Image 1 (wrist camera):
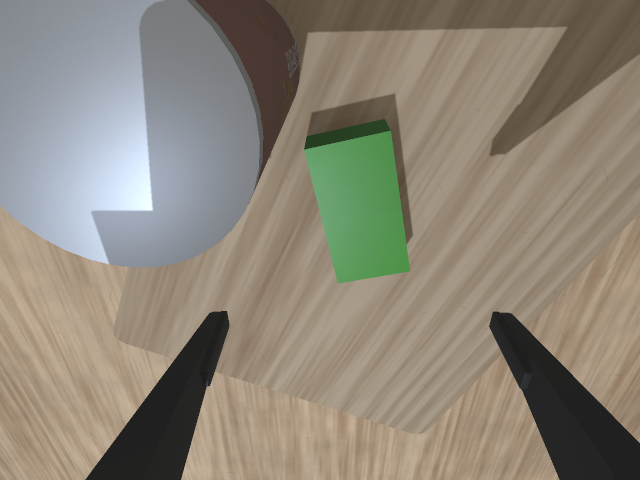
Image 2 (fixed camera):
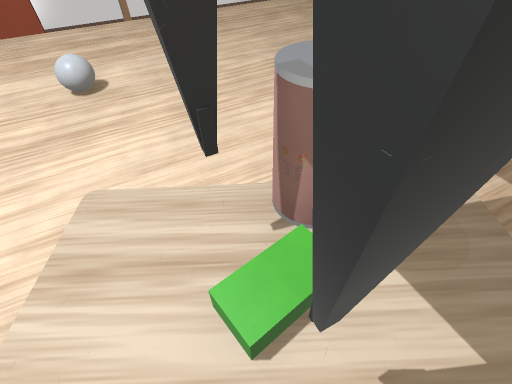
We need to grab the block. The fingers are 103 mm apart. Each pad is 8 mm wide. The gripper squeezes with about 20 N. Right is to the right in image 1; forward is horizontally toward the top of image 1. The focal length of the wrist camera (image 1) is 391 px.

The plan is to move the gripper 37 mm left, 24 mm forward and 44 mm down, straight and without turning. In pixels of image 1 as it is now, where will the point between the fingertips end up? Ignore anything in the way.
(275, 214)

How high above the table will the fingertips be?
41 mm

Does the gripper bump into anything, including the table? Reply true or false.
false

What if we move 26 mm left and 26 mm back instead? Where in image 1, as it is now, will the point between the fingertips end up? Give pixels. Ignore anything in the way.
(294, 363)

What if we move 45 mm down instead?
(352, 256)

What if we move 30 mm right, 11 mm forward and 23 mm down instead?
(426, 263)
